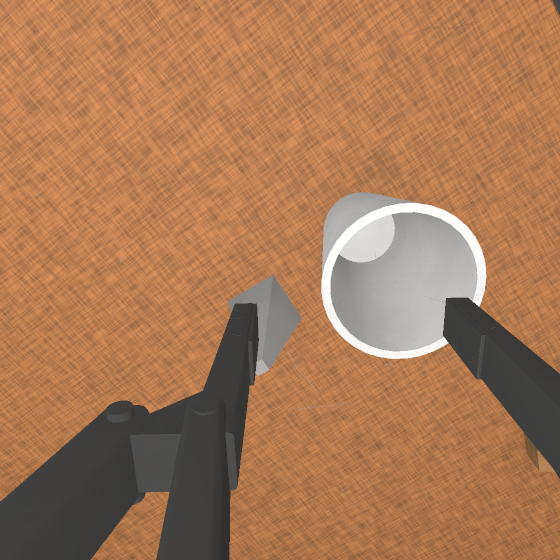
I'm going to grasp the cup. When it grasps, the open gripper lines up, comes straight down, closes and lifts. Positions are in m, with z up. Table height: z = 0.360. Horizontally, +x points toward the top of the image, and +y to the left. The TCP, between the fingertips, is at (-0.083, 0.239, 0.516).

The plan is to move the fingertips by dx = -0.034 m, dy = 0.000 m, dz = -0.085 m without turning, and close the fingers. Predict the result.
A finger hits the cup on the way in.
